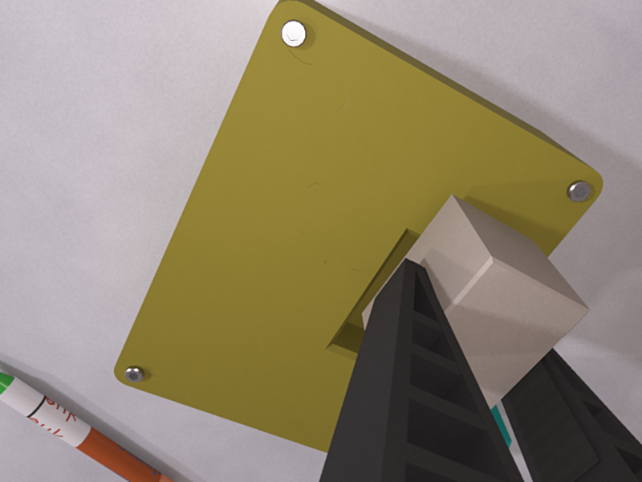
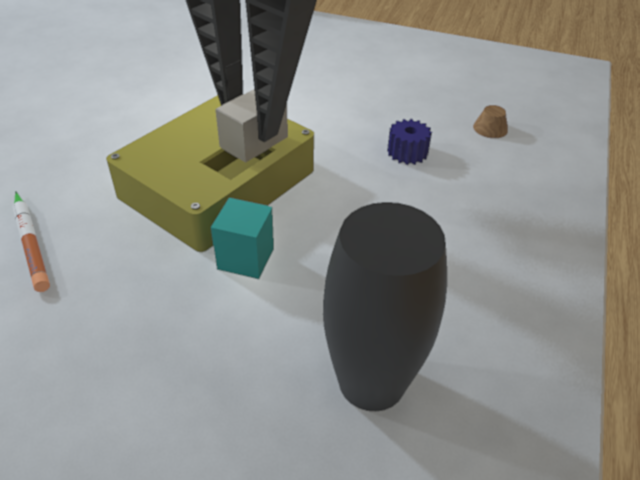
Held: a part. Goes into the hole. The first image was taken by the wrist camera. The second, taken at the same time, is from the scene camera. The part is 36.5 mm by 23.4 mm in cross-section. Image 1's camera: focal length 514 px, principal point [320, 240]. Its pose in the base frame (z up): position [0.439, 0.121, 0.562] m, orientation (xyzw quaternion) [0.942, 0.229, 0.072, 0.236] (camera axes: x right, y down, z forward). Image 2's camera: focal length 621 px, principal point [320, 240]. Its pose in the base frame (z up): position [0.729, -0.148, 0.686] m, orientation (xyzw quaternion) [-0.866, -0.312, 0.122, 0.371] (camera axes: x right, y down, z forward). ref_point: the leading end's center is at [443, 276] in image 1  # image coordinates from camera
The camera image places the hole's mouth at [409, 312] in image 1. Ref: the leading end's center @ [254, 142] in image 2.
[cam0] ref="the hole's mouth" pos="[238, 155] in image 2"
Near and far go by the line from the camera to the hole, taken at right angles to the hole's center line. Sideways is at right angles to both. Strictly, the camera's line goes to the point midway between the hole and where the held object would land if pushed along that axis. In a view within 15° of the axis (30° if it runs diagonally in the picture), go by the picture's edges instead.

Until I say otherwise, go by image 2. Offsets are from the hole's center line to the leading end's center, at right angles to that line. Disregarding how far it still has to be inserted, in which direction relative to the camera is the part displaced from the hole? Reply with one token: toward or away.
away
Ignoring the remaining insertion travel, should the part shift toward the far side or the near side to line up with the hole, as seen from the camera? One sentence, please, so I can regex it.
It should shift toward the near side.
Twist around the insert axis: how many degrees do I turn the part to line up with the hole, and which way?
2.6°, counterclockwise
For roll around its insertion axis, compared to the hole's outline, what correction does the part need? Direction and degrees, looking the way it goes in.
Counterclockwise 2.6°
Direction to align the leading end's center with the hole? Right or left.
left
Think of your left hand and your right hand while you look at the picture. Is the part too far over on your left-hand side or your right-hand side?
It's too far over on the right-hand side.
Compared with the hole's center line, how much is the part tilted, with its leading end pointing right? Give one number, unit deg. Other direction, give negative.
0.0
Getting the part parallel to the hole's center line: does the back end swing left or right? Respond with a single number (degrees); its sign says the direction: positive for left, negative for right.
0.0
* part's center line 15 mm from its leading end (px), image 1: [460, 314]
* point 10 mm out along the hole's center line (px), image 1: [416, 337]
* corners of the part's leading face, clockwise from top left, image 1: [451, 196], [528, 240], [437, 344], [365, 310]
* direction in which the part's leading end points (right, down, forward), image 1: [-0.03, -0.48, 0.88]
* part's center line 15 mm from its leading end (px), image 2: [252, 122]
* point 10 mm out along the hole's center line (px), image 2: [237, 142]
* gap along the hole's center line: 0.003 m
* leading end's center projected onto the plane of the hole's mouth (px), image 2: [254, 146]
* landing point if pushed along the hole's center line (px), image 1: [441, 271]
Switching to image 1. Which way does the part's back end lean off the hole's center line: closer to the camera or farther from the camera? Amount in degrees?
0.0°
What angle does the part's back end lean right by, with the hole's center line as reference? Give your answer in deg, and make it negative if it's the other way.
0.0
